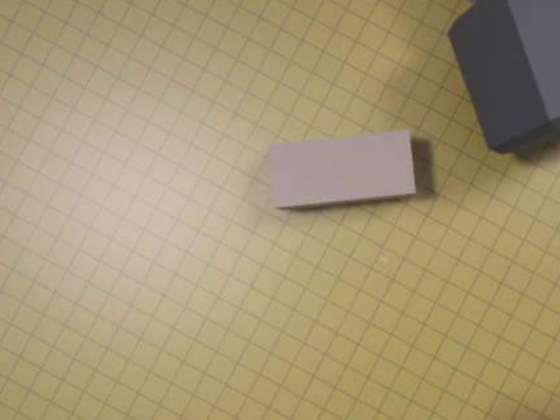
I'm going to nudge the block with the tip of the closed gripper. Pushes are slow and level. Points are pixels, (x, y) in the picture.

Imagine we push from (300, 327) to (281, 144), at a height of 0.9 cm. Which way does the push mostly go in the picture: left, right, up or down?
up

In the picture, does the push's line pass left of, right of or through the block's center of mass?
Left of it

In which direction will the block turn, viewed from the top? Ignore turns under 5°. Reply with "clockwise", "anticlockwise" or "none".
clockwise
